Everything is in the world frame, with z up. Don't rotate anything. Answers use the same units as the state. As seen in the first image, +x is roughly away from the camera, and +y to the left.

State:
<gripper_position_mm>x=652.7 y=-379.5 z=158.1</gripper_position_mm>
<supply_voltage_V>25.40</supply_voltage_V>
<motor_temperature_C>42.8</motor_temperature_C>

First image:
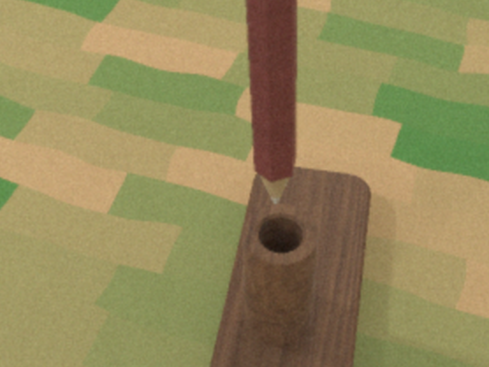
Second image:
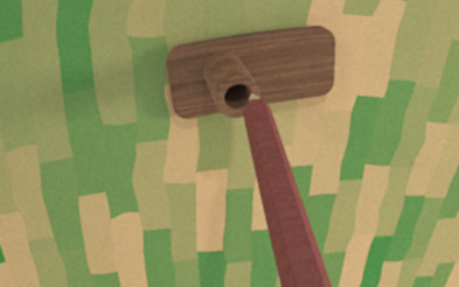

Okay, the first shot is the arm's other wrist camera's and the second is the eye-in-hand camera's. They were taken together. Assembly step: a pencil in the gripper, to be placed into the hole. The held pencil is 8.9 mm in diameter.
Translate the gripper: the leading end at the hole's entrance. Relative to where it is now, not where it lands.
x=-4.5 y=-1.0 z=-4.9

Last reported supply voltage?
25.40 V
